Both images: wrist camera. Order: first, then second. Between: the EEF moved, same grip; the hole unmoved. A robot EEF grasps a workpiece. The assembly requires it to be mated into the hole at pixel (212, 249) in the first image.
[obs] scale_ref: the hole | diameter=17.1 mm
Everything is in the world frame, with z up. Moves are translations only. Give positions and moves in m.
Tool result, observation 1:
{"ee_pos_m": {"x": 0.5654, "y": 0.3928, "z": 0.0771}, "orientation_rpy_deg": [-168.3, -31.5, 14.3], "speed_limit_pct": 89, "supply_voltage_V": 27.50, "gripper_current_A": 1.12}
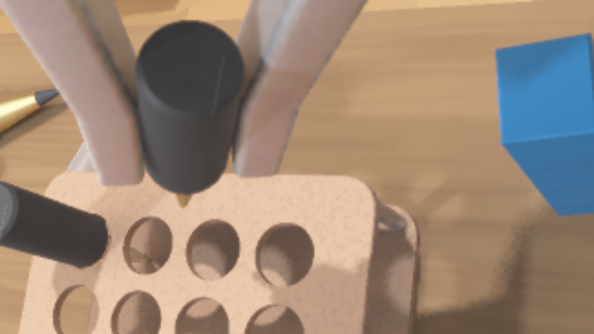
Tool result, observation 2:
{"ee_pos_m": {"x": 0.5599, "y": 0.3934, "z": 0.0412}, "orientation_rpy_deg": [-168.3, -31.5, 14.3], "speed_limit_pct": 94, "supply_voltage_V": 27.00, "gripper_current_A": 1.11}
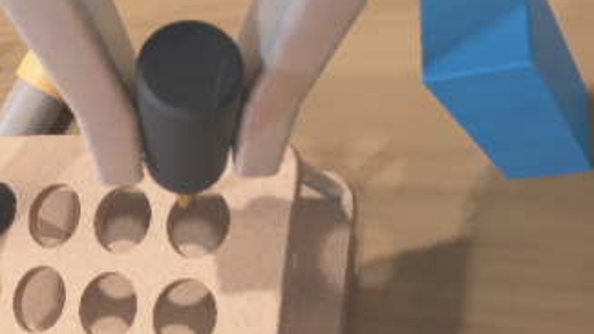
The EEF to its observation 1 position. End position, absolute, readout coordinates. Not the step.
{"x": 0.5654, "y": 0.3928, "z": 0.0771}
